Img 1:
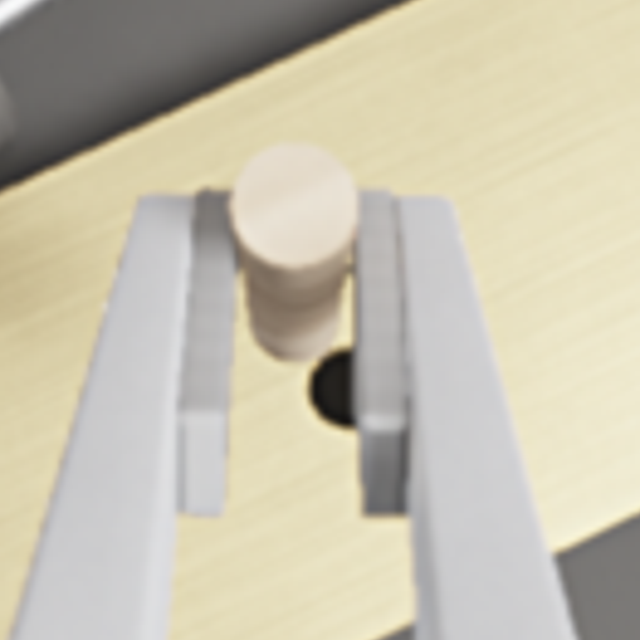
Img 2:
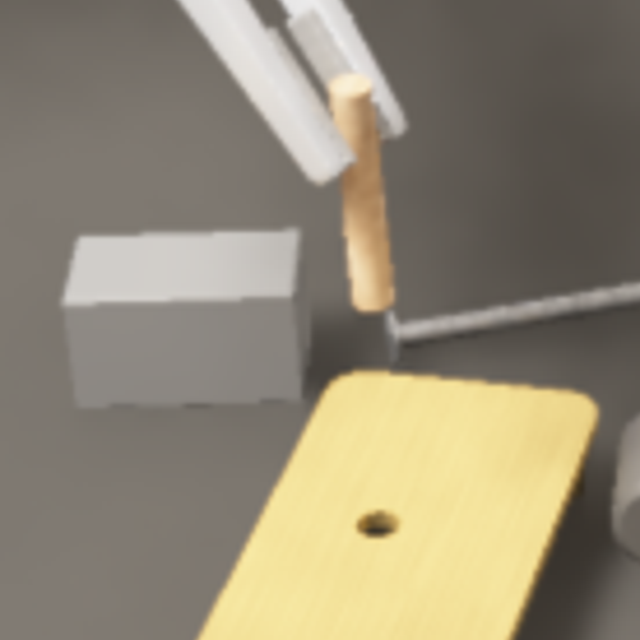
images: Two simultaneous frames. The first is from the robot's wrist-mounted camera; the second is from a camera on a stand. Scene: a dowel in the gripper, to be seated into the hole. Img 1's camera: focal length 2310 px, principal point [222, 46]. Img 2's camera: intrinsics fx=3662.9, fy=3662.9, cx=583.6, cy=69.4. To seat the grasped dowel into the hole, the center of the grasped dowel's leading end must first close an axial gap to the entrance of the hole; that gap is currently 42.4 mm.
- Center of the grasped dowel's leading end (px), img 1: [293, 317]
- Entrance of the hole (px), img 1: [348, 387]
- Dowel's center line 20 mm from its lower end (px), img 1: [294, 269]
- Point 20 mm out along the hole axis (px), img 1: [349, 355]
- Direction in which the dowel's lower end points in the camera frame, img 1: [0.03, 0.26, 0.97]
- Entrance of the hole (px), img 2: [378, 524]
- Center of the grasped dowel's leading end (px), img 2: [374, 300]
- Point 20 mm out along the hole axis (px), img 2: [369, 426]
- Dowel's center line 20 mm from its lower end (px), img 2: [362, 195]
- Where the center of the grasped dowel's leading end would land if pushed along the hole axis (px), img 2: [391, 512]
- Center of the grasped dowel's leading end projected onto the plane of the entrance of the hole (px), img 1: [302, 393]

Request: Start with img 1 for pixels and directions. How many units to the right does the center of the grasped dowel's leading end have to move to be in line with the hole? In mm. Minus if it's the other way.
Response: 4.0

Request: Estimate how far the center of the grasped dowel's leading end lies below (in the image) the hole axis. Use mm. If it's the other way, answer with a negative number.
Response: 0.5
